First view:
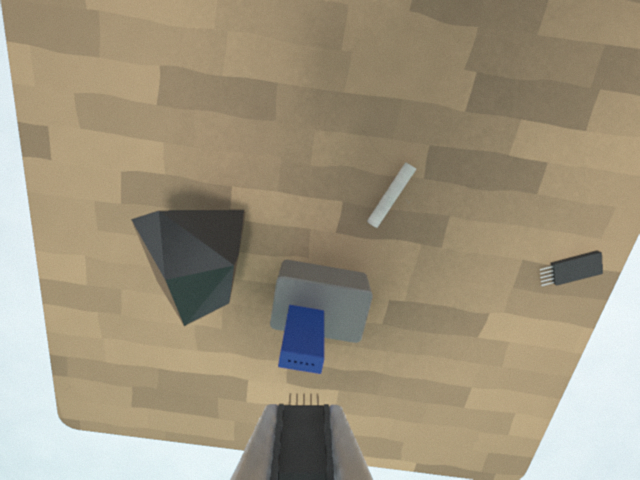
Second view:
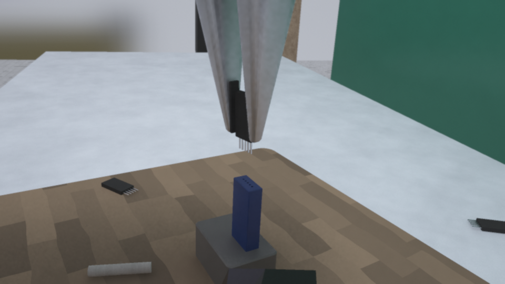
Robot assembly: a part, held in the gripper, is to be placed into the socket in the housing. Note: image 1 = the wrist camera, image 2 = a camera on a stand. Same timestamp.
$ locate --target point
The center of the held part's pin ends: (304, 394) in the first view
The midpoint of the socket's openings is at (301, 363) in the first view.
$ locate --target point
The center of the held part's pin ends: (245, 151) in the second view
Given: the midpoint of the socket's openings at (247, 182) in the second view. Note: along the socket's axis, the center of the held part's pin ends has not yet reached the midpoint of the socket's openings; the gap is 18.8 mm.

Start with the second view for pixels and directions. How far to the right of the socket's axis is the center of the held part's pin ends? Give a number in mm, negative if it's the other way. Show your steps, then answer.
Tip at (245, 151), socket at (247, 182)
Gap along the axis ≈ 18.8 mm
Pushed straight in, it lands at (244, 181)
Its miss has a component of 3.7 px left
Scale that way ≈ 1.76 px/mm
Offset = 3.7 / 1.76 = 2.1 mm
Answer: -2.1

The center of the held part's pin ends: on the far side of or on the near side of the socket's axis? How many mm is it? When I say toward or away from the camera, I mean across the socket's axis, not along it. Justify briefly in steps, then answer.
The second view: tip at (245, 151), socket at (247, 182)
The first view: tip at (304, 394), socket at (301, 363)
Let g be the gap along the axis, d the offset away from the second view's camera, and s the offset to the right in the second view
s ≈ -2.1 mm
In the second view it looks 17.3 mm out along the axis: 0.89 g + 0.45 d = 17.3
In the first view it looks 2.2 mm across the axis (right is positive): 0.82 d - 0.57 s = 2.2
Solving: g = 18.8 mm, d = 1.2 mm
Answer: 1.2 mm to the far side

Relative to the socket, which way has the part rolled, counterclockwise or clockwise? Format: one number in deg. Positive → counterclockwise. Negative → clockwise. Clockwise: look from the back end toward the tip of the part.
+9
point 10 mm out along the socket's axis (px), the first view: (299, 379)
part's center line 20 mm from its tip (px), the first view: (303, 439)
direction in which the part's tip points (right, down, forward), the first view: [-0.01, -0.30, 0.95]
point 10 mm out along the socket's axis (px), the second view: (248, 166)
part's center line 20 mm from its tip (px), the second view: (245, 116)
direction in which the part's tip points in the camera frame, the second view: [0.00, 0.94, 0.34]
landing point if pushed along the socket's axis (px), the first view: (306, 361)

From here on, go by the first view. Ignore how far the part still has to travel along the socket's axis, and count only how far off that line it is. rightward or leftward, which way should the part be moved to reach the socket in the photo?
leftward

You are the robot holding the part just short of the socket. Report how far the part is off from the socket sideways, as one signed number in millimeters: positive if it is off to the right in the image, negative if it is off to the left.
+2.2 mm

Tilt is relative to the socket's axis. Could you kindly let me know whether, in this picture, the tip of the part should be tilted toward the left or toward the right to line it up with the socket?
The tip should be tilted toward the right.

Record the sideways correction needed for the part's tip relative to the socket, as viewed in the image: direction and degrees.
Right, 2°
